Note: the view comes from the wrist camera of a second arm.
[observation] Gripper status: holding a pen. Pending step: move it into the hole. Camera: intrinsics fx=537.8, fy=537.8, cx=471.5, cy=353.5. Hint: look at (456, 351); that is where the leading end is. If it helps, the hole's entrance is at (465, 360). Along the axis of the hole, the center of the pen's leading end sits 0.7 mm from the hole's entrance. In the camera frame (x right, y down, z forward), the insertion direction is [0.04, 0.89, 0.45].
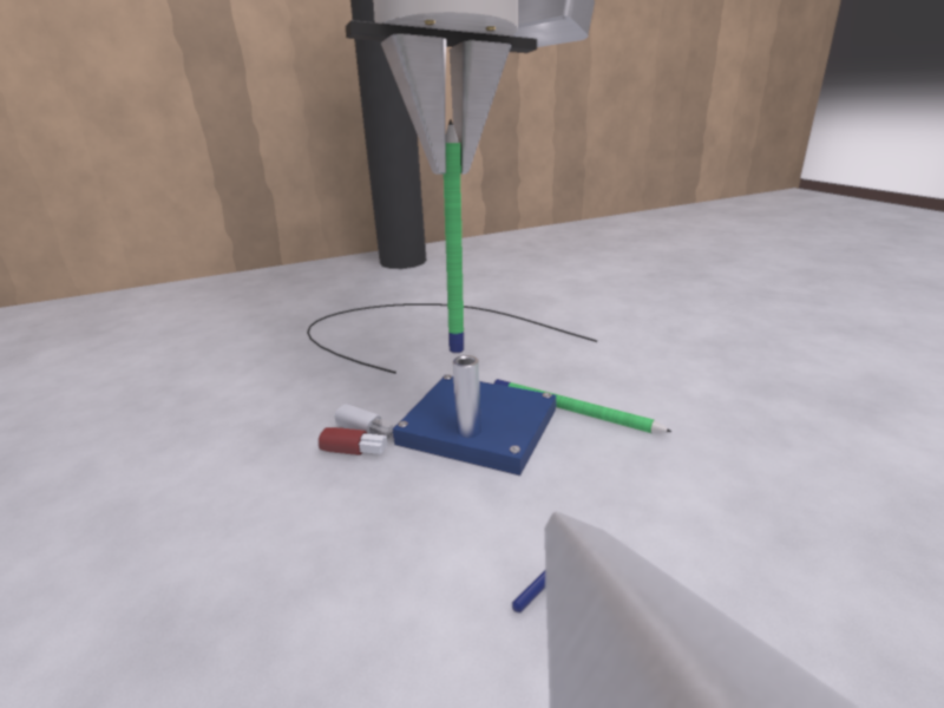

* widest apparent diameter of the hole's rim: 17 px
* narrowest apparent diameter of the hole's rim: 8 px
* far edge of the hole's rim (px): (465, 356)
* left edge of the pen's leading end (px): (450, 351)
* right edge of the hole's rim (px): (474, 360)
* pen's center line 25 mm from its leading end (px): (455, 313)
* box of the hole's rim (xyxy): [456, 356, 474, 364]
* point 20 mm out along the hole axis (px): (464, 331)
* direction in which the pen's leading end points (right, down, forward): [0.02, 0.95, 0.32]
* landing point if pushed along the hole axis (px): (456, 352)
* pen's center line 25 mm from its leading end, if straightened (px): (454, 315)
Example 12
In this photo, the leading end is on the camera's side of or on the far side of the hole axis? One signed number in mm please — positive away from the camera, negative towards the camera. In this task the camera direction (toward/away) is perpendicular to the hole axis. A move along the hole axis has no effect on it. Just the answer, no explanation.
12.1
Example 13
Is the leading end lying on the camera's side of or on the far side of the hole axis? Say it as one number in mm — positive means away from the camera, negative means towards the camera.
12.1
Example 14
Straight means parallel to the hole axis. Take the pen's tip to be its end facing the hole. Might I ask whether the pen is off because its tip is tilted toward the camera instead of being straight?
Yes
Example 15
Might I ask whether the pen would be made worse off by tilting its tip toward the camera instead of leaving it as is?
Yes
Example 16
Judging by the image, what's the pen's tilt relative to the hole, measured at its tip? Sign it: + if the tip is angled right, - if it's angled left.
-2°
